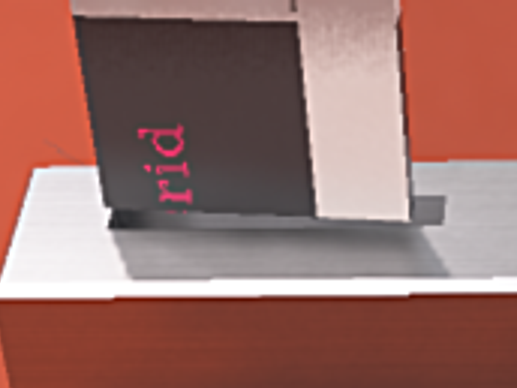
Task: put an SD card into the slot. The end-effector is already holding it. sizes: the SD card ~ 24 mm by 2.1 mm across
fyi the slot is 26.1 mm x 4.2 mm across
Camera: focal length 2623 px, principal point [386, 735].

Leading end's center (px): [258, 208]
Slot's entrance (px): [276, 212]
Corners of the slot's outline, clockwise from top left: [114, 199], [446, 195], [443, 226], [106, 230]
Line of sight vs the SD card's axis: 58.0°
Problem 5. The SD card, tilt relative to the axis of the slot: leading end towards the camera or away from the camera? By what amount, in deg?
0.9° towards
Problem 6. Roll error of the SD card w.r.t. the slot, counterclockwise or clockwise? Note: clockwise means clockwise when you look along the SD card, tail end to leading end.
Clockwise
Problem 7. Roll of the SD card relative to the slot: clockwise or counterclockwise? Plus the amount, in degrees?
5.9° clockwise
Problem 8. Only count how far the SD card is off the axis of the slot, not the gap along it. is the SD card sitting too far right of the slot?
no
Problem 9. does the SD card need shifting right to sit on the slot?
yes
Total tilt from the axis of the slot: 0.9°
